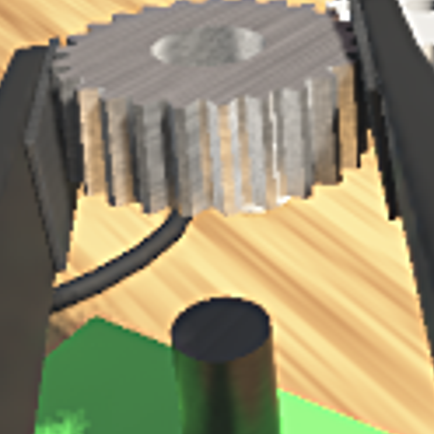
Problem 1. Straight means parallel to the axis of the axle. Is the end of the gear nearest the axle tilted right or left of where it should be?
left
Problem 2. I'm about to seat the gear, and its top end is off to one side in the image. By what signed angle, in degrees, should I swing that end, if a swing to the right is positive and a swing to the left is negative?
-2°
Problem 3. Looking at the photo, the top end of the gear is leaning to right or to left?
right
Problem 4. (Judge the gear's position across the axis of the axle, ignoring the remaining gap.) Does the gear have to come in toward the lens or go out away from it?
out
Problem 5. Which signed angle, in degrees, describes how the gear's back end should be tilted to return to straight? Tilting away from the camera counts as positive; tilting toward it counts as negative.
-6°
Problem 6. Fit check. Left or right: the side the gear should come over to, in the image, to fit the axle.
Left
